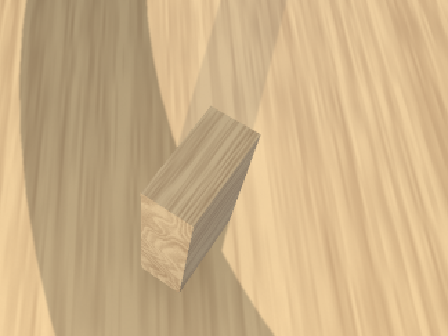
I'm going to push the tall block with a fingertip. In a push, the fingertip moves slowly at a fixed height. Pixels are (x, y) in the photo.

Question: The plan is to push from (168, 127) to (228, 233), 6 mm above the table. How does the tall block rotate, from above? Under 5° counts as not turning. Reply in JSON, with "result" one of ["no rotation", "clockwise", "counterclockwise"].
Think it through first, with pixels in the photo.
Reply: In the photo, it goes mostly down.
The center of mass is at (193, 209). Projected to the push's height, it's at (187, 238).
The push's line passes right of the center of mass.
Pushing down, right of the center of mass, turns it clockwise.
Answer: {"result": "clockwise"}
